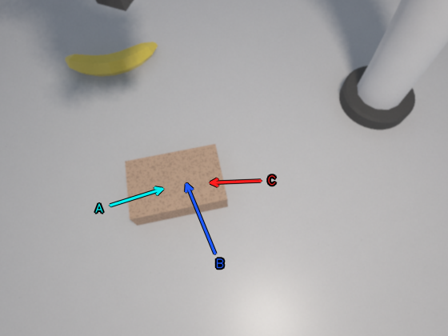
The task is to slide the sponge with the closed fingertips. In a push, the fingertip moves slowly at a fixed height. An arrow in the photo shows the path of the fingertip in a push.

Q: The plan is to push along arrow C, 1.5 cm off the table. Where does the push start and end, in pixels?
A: From (260, 180) to (210, 182)

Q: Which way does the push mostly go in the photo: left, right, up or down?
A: left

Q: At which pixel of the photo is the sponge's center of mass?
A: (176, 184)

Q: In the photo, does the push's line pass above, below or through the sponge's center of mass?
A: Through it

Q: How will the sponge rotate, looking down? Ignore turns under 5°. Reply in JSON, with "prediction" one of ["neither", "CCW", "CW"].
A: {"prediction": "neither"}
